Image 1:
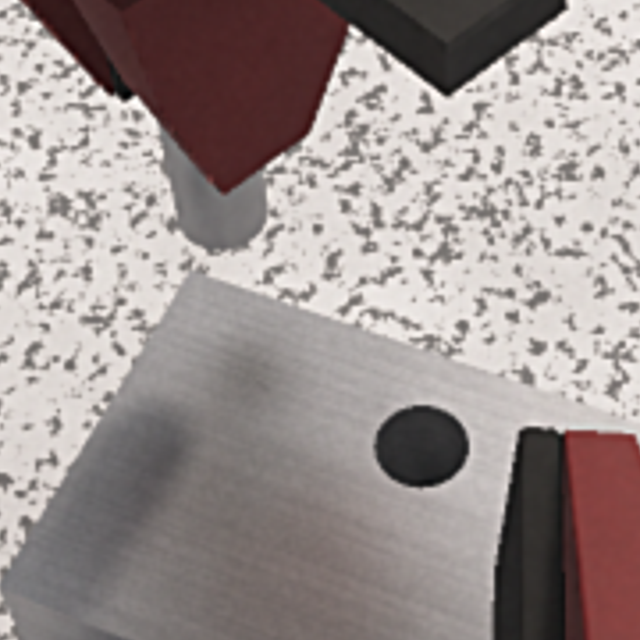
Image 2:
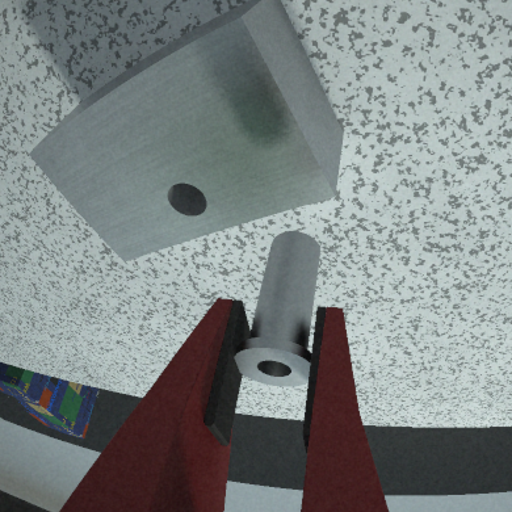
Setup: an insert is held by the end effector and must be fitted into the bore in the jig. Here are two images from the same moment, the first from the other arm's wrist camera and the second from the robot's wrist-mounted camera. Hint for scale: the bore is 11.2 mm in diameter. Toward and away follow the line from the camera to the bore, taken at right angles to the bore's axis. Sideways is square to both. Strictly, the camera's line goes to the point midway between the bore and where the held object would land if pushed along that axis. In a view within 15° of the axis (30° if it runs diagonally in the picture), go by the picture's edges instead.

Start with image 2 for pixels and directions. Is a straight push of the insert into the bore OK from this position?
Not yet. Shift the insert 28.6 mm left and 14.1 mm away from the camera. Then guide it straight in.
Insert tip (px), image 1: (223, 214)
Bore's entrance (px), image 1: (421, 446)
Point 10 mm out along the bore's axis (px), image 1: (419, 400)
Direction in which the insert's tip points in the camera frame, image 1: [0.03, 0.61, 0.79]
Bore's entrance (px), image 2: (186, 200)
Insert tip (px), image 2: (295, 249)
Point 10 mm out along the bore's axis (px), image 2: (173, 226)
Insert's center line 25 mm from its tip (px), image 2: (277, 349)
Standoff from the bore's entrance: 16.8 mm
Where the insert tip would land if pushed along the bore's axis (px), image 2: (305, 200)
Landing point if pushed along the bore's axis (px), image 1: (237, 296)
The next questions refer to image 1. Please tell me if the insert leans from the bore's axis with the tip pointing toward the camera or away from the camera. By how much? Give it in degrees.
0 degrees
